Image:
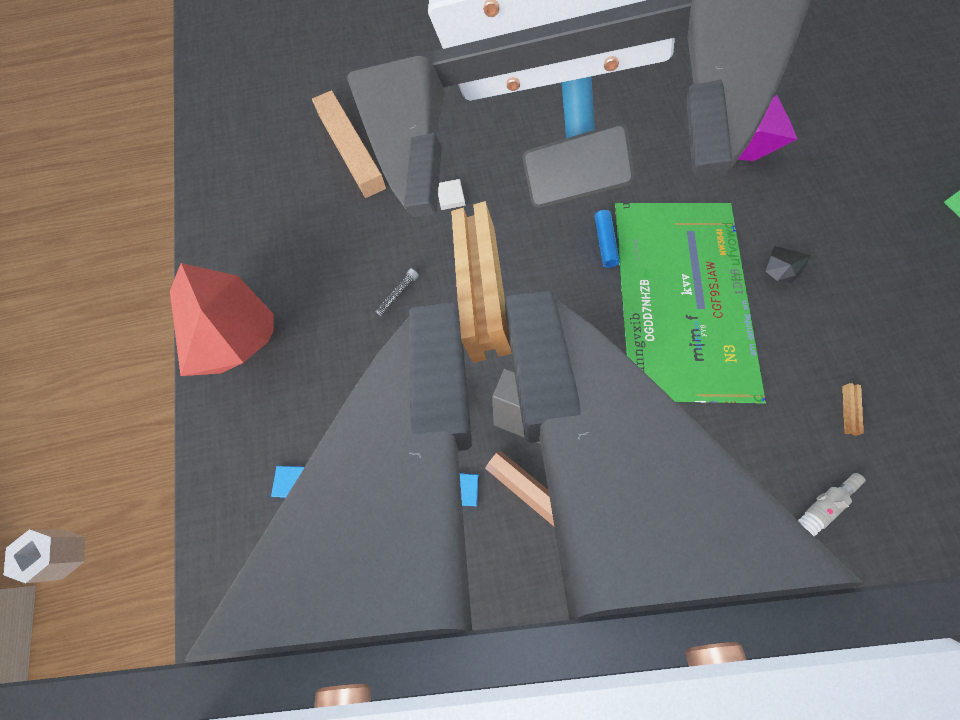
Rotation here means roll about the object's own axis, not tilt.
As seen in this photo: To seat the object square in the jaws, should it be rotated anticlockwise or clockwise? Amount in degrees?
11° clockwise
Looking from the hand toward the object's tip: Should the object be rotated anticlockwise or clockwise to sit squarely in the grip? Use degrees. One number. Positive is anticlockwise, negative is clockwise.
-11
